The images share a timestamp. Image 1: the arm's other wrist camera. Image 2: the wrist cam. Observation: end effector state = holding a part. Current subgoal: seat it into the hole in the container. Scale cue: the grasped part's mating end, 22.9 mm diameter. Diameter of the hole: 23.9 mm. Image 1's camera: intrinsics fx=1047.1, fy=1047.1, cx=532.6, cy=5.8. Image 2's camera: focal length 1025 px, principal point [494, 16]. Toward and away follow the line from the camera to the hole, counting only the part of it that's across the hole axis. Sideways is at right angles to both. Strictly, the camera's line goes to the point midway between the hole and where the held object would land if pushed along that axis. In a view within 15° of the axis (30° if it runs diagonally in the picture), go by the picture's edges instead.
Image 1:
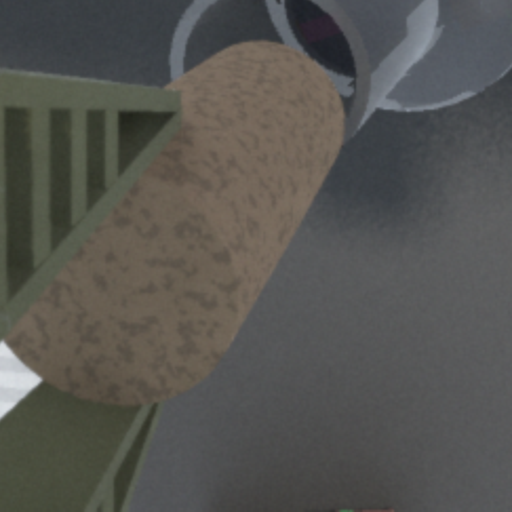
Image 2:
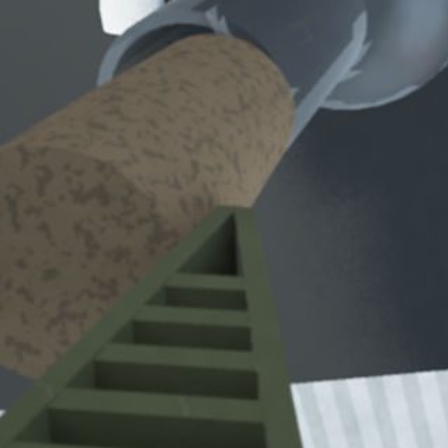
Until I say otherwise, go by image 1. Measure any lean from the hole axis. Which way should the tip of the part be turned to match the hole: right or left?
Right

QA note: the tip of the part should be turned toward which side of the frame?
Right

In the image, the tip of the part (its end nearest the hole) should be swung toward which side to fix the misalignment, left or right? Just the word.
right

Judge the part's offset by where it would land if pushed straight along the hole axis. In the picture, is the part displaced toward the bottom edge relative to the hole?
Yes

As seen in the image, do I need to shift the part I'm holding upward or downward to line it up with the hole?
upward

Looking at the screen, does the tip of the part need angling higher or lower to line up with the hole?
Lower
